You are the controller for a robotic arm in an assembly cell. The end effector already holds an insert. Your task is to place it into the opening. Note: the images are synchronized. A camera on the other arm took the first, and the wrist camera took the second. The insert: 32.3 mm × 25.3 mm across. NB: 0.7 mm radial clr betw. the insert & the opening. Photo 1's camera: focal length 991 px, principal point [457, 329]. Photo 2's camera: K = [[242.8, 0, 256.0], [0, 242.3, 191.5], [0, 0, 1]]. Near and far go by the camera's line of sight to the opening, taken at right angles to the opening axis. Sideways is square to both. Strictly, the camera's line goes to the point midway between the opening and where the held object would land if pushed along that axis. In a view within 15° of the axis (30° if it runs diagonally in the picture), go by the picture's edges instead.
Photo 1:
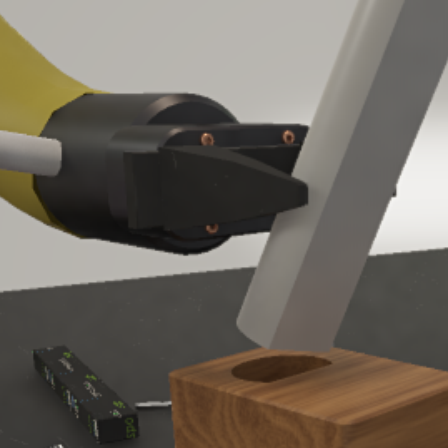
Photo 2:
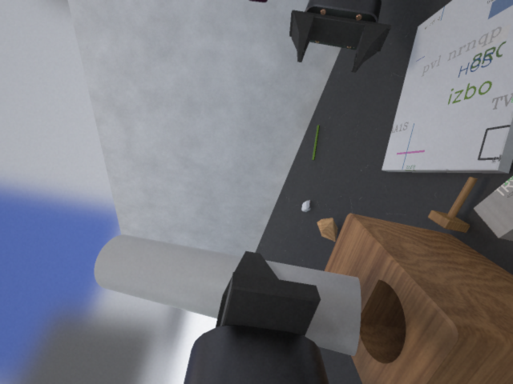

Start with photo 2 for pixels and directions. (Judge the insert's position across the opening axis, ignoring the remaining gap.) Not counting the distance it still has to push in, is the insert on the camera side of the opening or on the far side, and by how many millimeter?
On the far side, 1 mm.
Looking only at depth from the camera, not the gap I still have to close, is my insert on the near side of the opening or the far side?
It's on the far side.
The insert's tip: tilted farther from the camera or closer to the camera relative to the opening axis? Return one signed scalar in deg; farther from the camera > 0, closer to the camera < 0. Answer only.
-24
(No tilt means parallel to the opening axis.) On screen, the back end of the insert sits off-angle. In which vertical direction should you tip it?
Down
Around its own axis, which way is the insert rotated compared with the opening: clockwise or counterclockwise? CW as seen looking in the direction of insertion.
clockwise
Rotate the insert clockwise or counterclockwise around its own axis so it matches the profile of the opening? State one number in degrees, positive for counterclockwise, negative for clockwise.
+2
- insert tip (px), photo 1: [283, 337]
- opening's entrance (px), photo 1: [282, 368]
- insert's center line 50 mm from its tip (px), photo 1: [338, 198]
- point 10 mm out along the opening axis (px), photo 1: [280, 338]
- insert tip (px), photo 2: [355, 314]
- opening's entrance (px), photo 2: [377, 318]
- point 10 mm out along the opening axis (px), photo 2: [357, 315]
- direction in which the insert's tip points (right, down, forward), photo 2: [0.95, 0.10, -0.28]
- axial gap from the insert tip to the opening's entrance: 10 mm
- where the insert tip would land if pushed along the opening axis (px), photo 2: [376, 317]
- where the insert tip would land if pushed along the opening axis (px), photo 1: [285, 368]
